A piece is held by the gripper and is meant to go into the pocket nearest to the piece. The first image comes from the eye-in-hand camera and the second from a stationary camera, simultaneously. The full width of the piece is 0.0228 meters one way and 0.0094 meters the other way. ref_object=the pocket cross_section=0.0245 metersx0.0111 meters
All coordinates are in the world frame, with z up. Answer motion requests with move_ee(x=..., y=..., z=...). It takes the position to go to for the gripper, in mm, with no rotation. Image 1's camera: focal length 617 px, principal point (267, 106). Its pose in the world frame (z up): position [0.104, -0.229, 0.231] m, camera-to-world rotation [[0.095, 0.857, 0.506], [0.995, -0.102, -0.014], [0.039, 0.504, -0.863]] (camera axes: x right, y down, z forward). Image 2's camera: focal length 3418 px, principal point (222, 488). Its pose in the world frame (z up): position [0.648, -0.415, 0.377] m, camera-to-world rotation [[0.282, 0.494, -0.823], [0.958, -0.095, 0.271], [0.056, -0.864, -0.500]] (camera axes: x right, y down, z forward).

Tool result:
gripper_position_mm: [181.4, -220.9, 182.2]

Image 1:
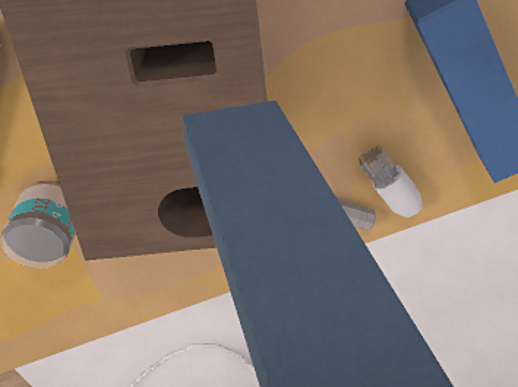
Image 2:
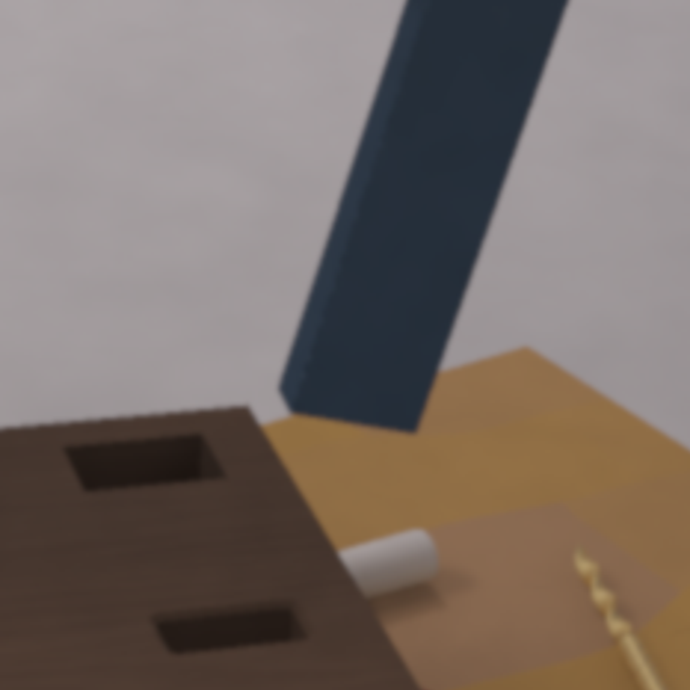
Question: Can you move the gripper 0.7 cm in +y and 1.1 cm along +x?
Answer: move_ee(x=192.4, y=-213.9, z=182.2)
